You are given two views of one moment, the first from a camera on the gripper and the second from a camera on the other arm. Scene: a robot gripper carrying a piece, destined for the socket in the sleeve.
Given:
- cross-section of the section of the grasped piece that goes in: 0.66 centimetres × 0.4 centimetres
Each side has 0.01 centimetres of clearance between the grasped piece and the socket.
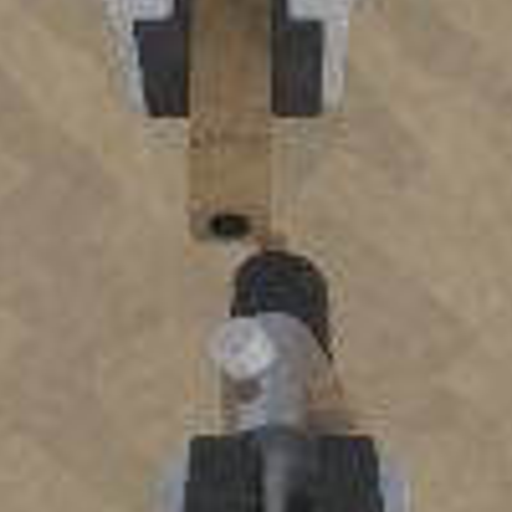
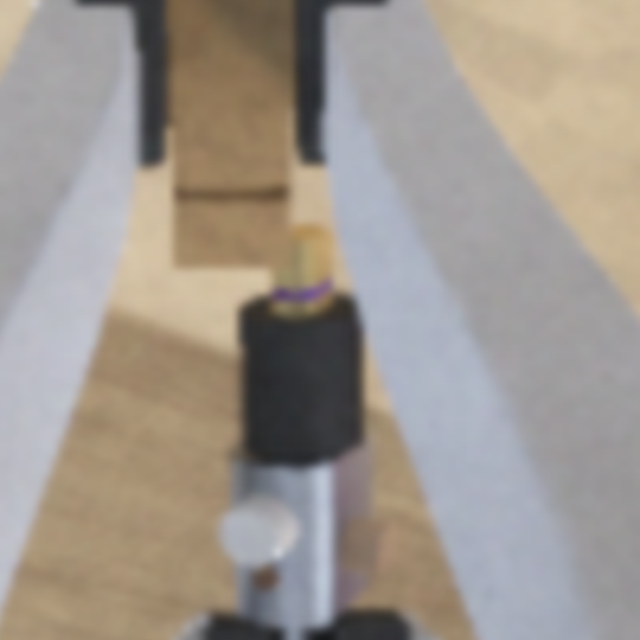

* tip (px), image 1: [280, 253]
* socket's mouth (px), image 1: [229, 225]
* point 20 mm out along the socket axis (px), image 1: [226, 391]
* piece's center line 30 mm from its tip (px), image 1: [282, 440]
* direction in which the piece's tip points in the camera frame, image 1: [-0.02, -0.59, 0.81]
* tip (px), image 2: [301, 232]
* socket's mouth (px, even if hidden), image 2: [231, 223]
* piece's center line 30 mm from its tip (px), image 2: [304, 553]
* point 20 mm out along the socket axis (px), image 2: [232, 385]
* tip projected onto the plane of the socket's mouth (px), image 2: [301, 209]
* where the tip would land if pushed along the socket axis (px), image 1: [280, 231]
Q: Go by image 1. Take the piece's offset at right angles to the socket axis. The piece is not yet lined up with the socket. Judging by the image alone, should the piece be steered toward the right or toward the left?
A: Toward the left
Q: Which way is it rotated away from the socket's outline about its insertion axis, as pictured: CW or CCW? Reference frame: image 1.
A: CCW
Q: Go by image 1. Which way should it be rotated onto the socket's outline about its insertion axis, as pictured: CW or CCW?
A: CW
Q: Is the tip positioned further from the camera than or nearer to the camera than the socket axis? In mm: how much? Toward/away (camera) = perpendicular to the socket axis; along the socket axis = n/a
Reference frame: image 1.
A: further, 2 mm
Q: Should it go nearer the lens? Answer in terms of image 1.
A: Yes
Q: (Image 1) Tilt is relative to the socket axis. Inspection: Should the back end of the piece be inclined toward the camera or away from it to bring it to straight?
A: The back end should be inclined 28.9° away from the camera.
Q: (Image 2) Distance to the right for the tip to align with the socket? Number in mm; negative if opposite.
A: -6
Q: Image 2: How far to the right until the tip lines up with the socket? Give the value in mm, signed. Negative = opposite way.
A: -6
